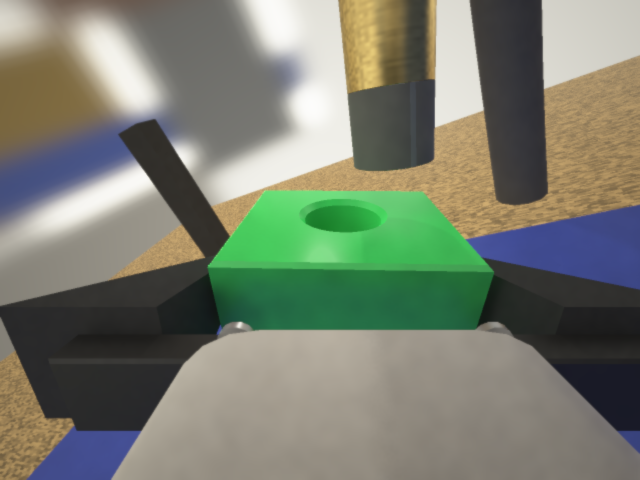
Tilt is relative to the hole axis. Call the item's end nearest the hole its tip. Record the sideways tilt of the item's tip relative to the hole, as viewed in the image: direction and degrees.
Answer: Right, 8.0°

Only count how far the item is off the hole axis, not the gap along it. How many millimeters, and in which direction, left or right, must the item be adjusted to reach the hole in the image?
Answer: 12.8 mm, left

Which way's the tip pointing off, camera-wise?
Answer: Toward the camera.

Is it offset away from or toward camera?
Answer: Away
